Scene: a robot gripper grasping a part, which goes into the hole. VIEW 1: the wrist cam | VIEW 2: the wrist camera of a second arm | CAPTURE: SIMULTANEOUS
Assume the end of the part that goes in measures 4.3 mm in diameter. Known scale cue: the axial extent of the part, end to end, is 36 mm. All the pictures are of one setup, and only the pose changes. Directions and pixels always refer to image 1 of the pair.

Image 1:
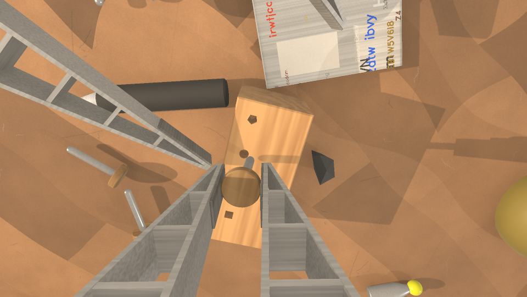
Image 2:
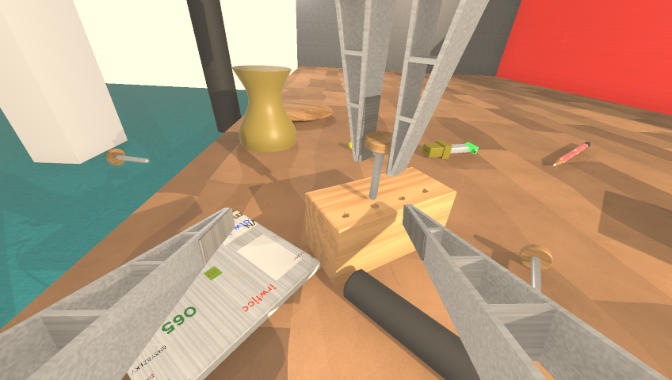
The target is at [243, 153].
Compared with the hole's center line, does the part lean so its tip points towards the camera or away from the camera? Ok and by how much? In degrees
Away, 4.1°
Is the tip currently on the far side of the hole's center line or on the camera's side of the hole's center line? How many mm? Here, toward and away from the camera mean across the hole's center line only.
Far side, 2 mm
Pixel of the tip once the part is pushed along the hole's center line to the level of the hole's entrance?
[250, 157]
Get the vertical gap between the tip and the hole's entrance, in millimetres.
2 mm

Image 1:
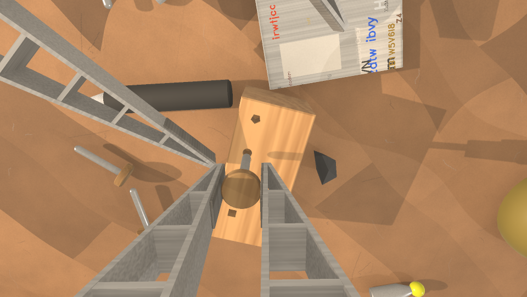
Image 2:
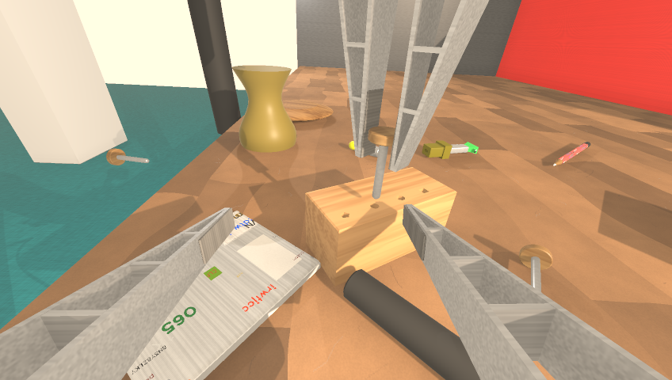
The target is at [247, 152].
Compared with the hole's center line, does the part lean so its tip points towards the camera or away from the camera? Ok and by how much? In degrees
0.0°
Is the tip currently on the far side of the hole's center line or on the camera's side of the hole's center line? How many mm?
0 mm
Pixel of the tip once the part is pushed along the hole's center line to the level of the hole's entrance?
[247, 152]
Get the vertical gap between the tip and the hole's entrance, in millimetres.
5 mm

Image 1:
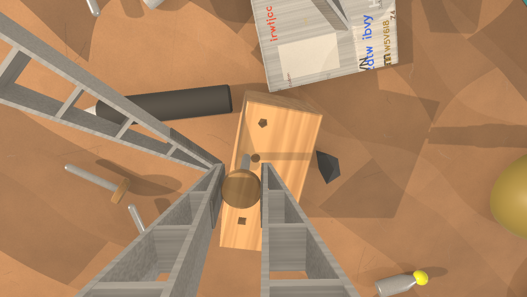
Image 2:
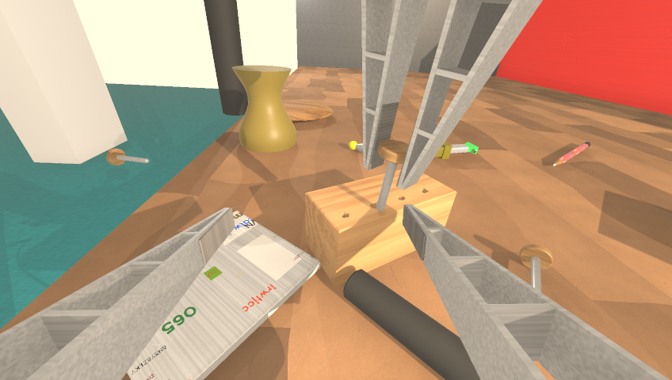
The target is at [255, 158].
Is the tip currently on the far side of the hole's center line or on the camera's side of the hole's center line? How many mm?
Camera's side, 2 mm
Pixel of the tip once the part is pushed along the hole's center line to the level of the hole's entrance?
[246, 156]
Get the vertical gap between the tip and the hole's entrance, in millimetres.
0 mm

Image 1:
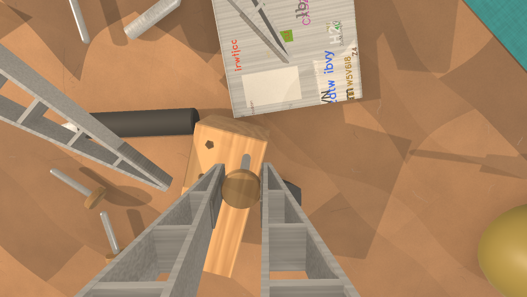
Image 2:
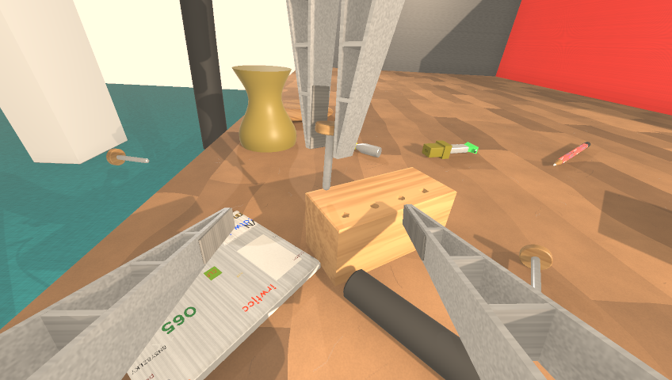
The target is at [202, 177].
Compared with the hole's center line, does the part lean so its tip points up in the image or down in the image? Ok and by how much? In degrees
Up, 6.3°
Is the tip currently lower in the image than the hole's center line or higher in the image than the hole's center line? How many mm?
Higher, 13 mm
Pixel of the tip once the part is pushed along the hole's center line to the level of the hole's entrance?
[247, 154]
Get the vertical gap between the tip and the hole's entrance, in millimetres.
4 mm
